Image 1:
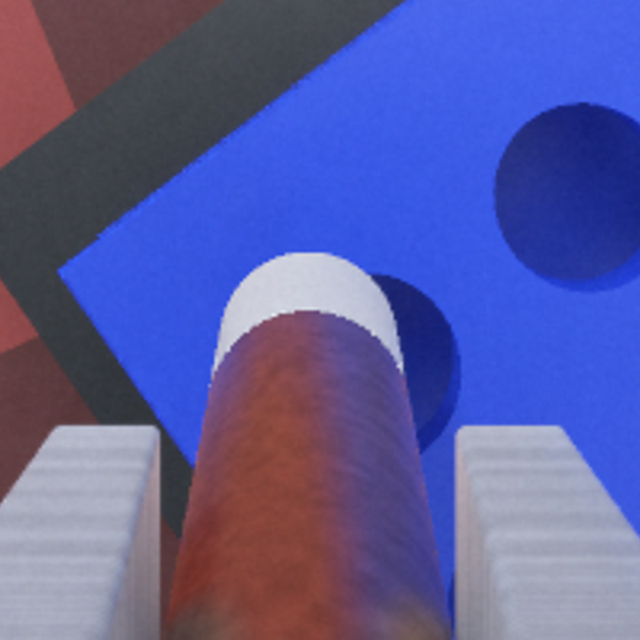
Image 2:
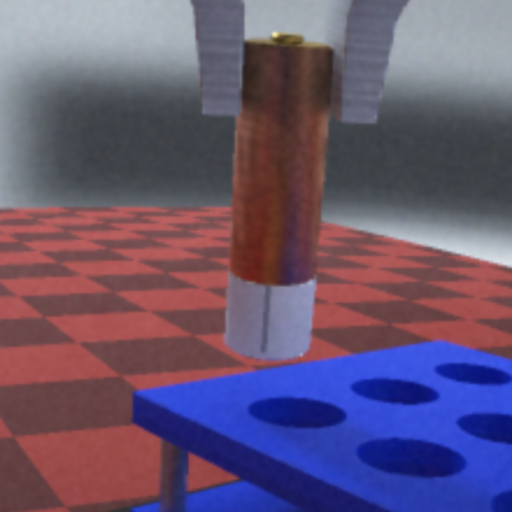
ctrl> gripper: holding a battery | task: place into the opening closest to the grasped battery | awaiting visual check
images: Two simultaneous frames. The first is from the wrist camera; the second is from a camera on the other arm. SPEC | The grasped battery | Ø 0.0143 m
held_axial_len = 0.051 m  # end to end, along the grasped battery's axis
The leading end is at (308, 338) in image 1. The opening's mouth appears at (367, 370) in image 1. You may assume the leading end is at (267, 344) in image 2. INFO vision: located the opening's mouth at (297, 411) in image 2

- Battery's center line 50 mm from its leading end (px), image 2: (287, 42)
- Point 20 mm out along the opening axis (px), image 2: (306, 293)
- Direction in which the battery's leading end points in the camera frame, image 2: [-0.04, 0.90, 0.42]
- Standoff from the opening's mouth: 10.1 mm
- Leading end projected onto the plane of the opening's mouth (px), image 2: (263, 401)
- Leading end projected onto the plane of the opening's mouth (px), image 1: (307, 312)
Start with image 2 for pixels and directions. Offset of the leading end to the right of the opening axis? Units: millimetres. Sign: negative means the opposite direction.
-5.8
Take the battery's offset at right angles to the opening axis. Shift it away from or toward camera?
Toward
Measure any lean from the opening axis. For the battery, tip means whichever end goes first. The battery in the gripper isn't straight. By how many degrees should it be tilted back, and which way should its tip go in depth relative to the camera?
9°, tip toward the camera
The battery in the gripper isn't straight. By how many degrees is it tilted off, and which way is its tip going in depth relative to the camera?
9°, tip away from the camera
